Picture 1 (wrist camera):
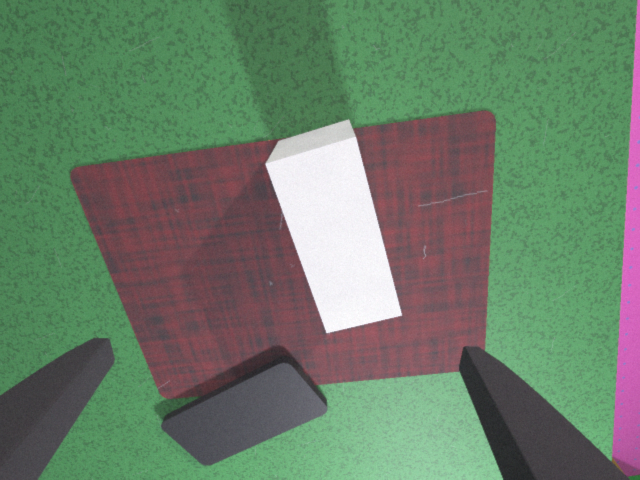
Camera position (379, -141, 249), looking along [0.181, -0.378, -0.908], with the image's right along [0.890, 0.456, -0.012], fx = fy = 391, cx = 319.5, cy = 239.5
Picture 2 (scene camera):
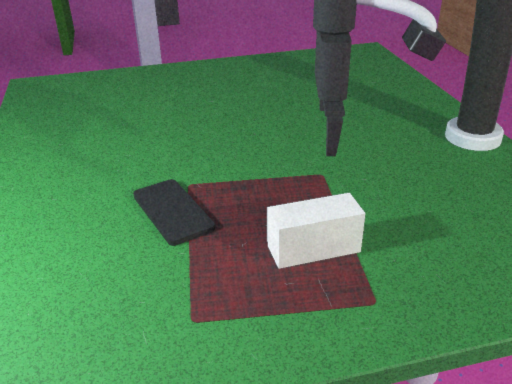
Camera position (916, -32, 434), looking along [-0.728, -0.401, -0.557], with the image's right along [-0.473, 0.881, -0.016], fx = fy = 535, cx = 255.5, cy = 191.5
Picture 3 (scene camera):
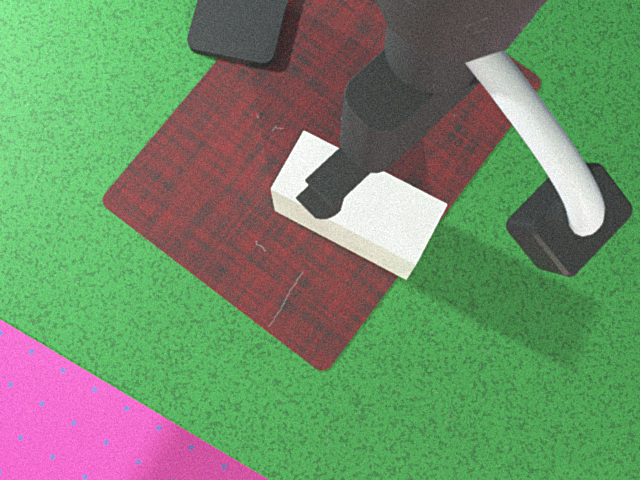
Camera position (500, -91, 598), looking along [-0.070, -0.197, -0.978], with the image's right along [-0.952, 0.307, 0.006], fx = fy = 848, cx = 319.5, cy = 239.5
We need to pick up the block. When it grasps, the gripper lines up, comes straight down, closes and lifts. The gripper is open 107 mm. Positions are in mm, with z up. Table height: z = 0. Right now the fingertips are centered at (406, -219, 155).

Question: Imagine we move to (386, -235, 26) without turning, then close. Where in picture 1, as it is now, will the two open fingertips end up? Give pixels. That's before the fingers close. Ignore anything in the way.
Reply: (177, 213) and (352, 217)

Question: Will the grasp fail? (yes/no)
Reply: yes

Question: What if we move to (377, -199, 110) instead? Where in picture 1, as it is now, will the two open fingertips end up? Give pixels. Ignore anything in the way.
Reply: (109, 203) and (392, 209)
